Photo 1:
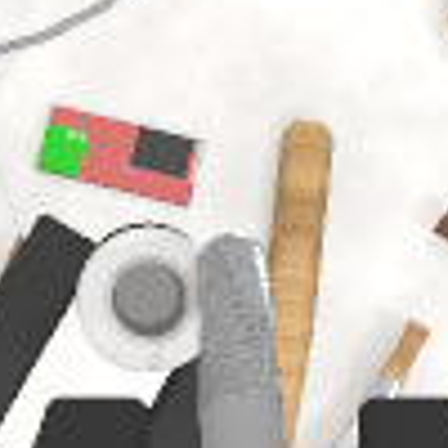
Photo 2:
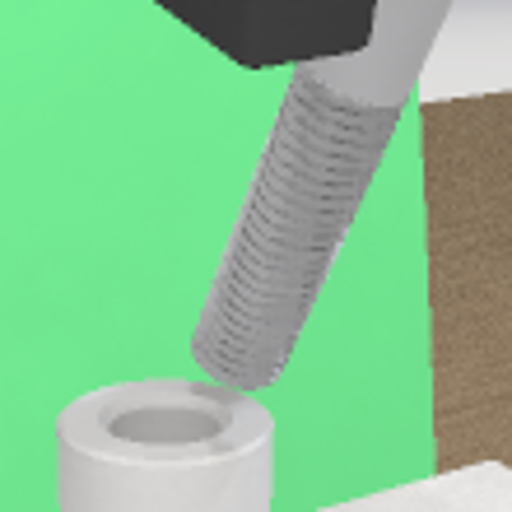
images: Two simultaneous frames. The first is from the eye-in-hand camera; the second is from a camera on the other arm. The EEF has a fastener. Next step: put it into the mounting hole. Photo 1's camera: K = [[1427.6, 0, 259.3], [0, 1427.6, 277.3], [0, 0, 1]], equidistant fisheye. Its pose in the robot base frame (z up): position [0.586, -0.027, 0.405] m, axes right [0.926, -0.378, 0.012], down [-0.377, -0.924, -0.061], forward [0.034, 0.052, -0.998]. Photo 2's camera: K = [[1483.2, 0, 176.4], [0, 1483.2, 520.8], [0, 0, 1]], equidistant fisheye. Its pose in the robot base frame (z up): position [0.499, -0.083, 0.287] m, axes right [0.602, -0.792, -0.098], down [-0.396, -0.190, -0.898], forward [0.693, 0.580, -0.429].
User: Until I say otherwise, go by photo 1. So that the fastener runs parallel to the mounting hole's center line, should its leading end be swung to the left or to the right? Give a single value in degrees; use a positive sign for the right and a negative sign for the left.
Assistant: -2

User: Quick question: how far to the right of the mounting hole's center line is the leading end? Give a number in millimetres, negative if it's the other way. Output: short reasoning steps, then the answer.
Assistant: Leading end at [232, 261], mounting hole at [149, 300]
Gap along the axis ≈ 2.0 mm
Pushed straight in, it lands at [231, 261]
Its miss has a component of 82.1 px to the right
Scale that way ≈ 8.93 px/mm
Offset = 82.1 / 8.93 = 9.2 mm
Answer: 9.2

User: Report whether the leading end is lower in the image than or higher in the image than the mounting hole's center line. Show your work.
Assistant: Leading end at [232, 261], mounting hole at [149, 300]
Gap along the axis ≈ 2.0 mm
Pushed straight in, it lands at [231, 261]
Its miss has a component of 38.1 px toward the top of the picture
Scale that way ≈ 8.94 px/mm
Offset = 38.1 / 8.94 = 4.3 mm
Answer: higher

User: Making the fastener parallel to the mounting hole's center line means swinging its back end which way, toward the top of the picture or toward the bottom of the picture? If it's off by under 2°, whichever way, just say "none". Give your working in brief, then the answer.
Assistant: Leading end at [232, 261]
30 mm back along its center line: [242, 426]
If it were straight, that would be at [255, 262]
The difference has a component of 167.7 px toward the bottom of the picture
At about 10.92 px/mm, that's 167.7 / 10.92 = 15.4 mm
Its back end leans asin(15.4 / 30) = 31° that way, so its leading end points toward the top of the picture
Answer: up
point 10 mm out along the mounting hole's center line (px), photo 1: [150, 302]
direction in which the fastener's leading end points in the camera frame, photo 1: [-0.05, -0.52, 0.85]
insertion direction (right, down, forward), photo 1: [-0.09, -0.01, 1.00]
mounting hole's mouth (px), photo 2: [165, 417]
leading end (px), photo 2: [237, 354]
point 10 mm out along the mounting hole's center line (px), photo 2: [165, 290]
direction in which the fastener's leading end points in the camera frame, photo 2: [-0.24, 0.56, 0.79]
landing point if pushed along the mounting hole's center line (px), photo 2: [236, 377]

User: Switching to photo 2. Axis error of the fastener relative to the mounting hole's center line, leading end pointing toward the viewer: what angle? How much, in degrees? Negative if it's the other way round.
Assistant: -28

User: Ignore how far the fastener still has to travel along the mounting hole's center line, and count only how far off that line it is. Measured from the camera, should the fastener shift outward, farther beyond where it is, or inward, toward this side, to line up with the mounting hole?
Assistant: Inward

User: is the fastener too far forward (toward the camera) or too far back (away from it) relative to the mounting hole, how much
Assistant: too far back, 8.5 mm
